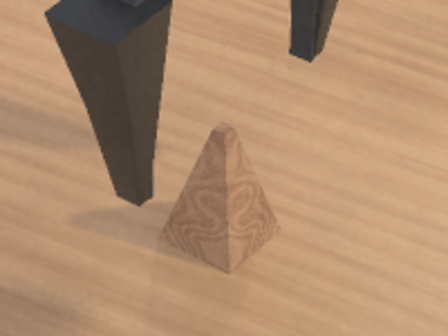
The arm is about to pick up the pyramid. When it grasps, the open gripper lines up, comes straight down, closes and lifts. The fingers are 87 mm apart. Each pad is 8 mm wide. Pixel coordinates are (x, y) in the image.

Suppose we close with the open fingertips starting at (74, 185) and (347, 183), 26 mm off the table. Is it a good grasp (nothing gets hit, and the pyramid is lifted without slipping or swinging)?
No.
